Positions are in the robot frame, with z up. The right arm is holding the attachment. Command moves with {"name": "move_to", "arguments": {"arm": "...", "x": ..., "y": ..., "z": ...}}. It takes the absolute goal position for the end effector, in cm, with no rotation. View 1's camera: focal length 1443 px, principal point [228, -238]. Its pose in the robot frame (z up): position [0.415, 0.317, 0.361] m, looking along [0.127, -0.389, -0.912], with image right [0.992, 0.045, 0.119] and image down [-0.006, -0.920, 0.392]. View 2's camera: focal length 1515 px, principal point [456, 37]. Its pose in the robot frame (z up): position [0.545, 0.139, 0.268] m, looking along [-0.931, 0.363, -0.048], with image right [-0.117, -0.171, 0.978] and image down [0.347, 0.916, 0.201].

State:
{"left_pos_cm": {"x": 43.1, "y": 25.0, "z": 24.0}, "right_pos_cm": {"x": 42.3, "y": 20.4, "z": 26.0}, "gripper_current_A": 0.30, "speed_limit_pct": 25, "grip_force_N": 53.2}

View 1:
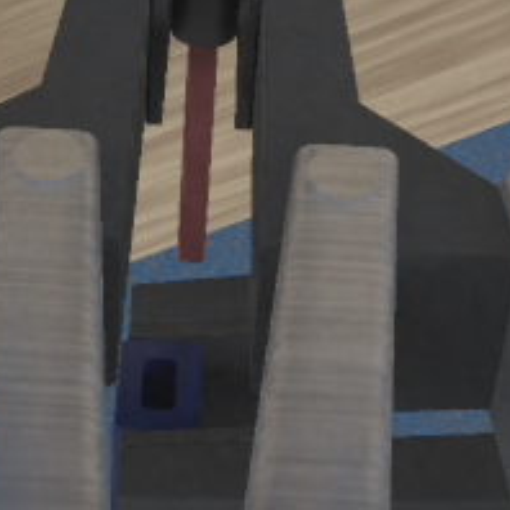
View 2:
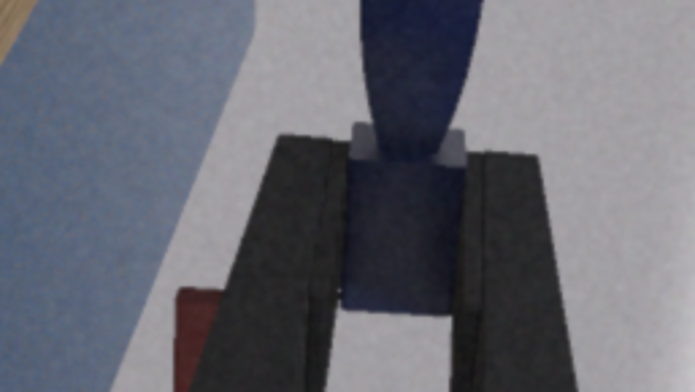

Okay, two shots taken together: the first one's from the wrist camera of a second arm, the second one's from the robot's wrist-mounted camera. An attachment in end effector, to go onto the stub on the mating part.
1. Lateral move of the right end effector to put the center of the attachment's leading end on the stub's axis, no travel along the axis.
{"name": "move_to", "arguments": {"arm": "right", "x": 42.8, "y": 20.5, "z": 24.3}}

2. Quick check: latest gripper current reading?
0.30 A
